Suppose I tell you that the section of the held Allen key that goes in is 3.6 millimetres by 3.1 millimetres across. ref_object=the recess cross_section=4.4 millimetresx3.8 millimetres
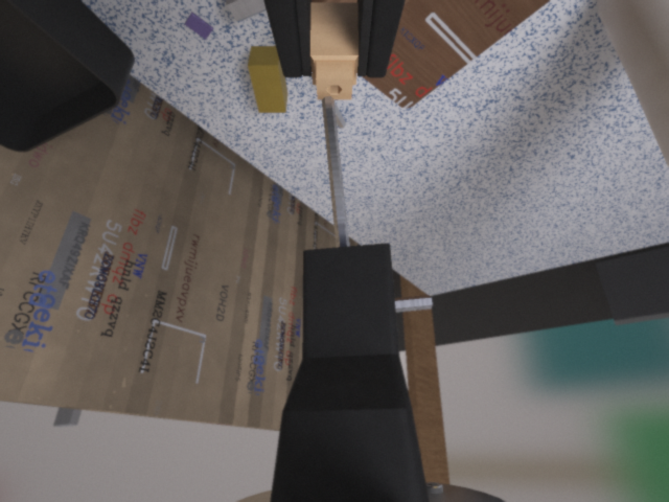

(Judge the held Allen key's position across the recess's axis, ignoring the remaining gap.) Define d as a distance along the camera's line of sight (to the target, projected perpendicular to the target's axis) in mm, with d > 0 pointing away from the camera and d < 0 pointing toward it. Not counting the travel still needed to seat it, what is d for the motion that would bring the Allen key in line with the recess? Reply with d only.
-2.8
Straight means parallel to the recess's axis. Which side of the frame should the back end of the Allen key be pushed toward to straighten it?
Left
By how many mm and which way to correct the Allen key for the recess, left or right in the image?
1.9 mm right
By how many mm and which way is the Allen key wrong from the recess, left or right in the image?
1.9 mm left
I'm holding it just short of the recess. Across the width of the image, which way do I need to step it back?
To the right.
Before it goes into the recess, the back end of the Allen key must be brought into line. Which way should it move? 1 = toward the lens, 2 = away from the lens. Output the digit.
1
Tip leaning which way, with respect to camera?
Toward the camera.
